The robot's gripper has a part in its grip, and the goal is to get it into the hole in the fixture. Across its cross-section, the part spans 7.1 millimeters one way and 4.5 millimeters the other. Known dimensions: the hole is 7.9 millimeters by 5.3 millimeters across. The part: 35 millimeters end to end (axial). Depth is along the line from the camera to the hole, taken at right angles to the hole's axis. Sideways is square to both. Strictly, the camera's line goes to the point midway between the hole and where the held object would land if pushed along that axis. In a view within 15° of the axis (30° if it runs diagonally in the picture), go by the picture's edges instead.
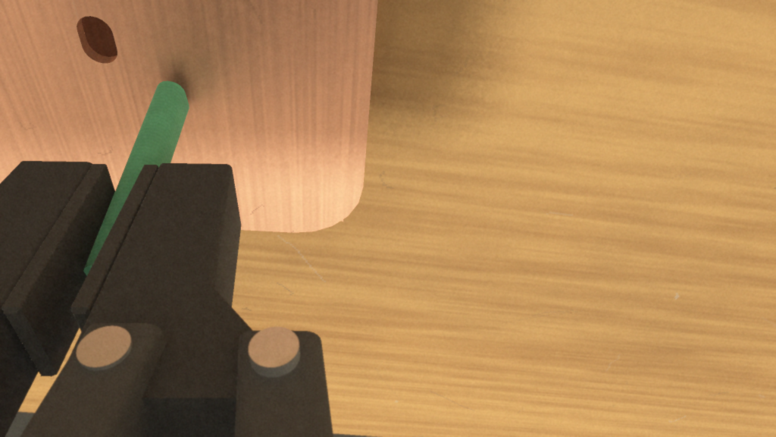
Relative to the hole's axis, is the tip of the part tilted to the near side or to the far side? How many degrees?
8° to the near side
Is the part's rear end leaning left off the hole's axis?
no
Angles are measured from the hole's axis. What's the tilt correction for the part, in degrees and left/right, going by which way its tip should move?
4° right
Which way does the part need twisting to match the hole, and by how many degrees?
Clockwise, 3°
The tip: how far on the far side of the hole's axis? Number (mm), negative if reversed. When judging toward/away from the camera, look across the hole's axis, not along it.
+1
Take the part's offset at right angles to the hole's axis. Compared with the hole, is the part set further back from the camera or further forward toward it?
Further back
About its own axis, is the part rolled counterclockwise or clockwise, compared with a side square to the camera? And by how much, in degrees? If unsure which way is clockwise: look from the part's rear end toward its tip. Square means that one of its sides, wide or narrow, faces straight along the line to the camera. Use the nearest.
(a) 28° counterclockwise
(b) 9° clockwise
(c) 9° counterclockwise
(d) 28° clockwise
a
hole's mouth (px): x=97, y=40
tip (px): x=173, y=98
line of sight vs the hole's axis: 36°
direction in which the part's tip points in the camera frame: [0.03, -0.80, 0.60]
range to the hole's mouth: 10.4 cm
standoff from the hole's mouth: 2 mm
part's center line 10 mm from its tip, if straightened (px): x=156, y=134
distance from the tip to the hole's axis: 14 mm
